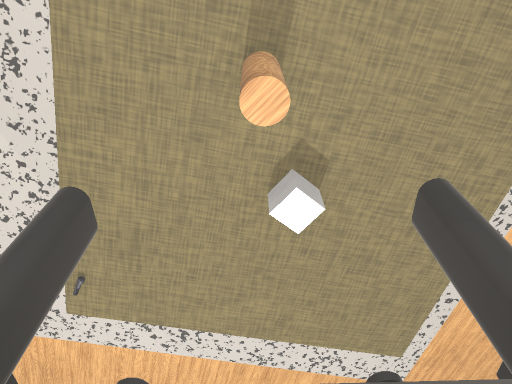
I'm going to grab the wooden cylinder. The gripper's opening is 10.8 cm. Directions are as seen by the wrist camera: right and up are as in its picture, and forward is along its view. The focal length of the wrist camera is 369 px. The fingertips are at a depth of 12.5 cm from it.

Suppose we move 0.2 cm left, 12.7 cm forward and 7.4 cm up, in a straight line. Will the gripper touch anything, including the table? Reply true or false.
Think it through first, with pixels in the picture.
Path of the gripper's tip: (254, 208) to (252, 91)
Height above the table: 19.2 cm to 4.5 cm
Nothing is in the way.
Answer: false
